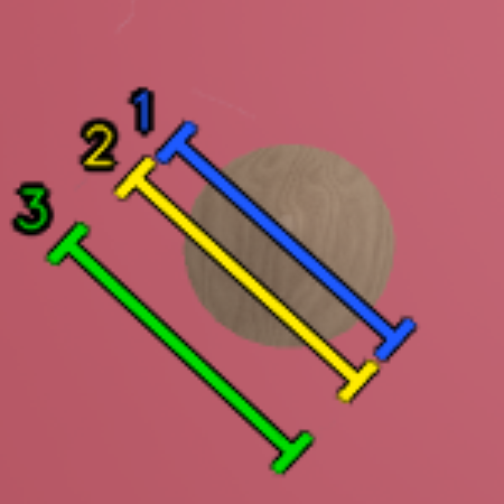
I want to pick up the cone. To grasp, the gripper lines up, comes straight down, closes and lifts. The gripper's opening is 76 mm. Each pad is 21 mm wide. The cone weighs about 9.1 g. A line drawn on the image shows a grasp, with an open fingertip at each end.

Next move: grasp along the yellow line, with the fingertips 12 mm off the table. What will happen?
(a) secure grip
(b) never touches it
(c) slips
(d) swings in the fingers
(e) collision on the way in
c
